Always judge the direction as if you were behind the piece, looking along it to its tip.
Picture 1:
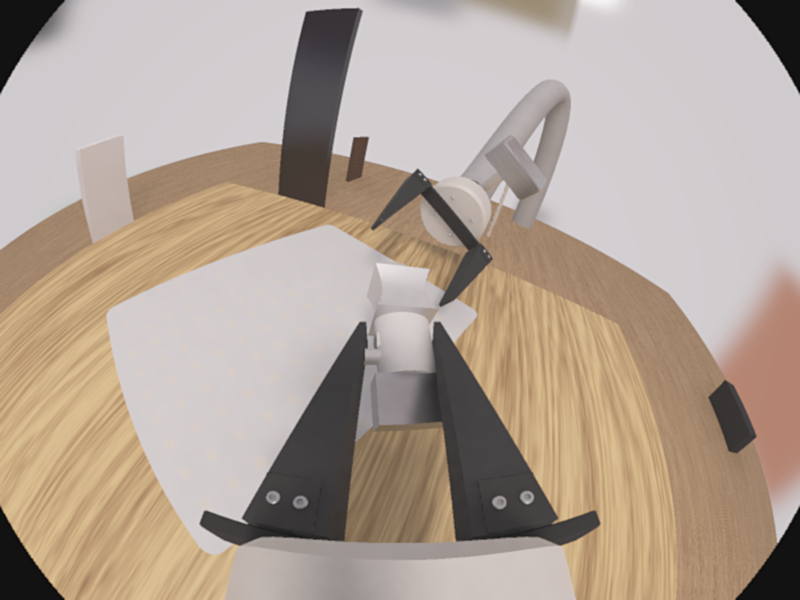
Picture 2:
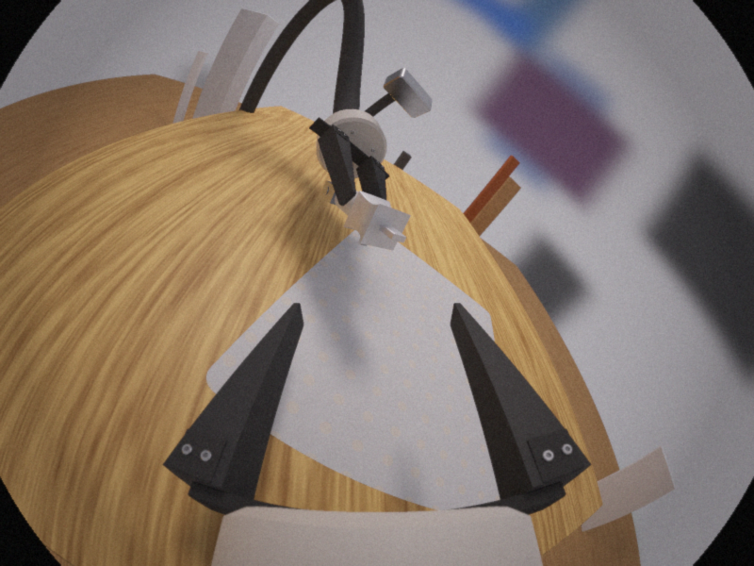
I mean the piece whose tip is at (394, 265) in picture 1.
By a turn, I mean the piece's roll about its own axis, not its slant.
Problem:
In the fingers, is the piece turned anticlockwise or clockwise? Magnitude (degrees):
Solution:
Clockwise, 15°
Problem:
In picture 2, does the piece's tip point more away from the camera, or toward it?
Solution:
Toward
